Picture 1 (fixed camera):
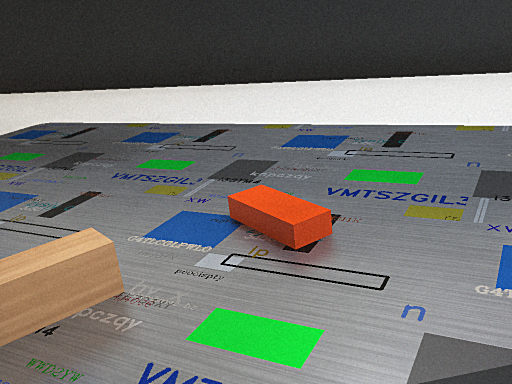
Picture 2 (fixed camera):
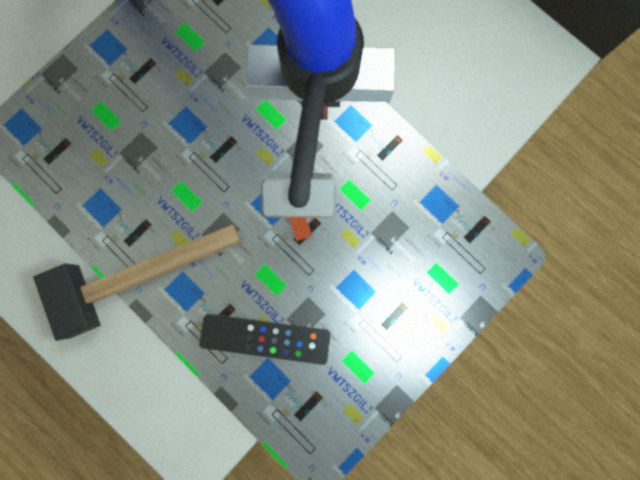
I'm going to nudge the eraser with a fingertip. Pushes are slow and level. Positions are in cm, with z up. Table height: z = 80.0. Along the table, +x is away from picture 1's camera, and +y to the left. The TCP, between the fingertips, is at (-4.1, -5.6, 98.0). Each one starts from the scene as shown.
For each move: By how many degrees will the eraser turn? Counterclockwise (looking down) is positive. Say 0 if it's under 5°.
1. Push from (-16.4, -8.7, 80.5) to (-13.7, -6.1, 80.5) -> 0
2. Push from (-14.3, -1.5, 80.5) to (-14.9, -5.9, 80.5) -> 20
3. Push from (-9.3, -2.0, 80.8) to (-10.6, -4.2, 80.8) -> -16
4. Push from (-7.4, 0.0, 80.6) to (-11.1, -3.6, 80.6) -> 0
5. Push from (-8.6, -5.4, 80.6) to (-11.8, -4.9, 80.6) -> 22
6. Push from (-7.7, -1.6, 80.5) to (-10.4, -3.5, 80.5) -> 0
